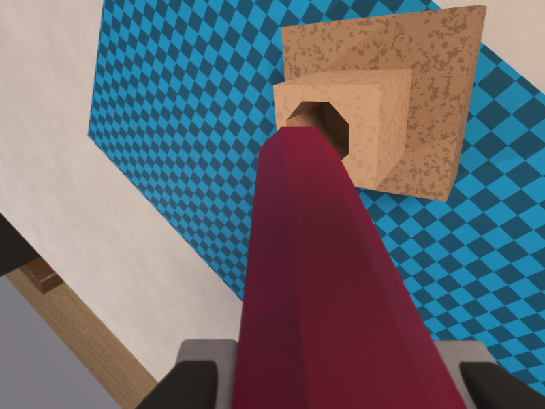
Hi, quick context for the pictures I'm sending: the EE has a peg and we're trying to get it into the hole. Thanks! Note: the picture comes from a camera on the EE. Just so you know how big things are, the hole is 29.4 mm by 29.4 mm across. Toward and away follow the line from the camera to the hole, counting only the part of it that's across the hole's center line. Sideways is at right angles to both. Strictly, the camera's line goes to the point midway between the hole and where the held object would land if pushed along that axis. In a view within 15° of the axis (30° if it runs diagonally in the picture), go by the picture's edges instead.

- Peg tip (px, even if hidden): [296, 162]
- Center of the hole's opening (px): [316, 136]
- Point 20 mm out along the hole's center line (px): [292, 150]
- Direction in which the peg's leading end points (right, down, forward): [0.00, -0.48, 0.88]
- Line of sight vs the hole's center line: 31 degrees
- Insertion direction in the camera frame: [0.55, -0.42, 0.73]
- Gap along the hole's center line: 21.8 mm
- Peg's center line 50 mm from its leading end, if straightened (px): [206, 223]
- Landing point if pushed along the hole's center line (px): [321, 145]
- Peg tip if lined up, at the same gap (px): [290, 152]
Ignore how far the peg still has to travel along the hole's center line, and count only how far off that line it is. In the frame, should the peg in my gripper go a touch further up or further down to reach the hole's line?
up
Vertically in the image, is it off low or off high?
Low
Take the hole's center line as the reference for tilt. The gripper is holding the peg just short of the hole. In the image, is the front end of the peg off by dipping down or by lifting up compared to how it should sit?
up
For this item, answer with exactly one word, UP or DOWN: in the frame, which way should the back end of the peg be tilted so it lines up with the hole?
UP
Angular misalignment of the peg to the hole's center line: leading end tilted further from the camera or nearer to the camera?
Further
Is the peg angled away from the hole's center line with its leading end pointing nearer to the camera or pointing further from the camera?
Further
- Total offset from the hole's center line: 4.5 mm
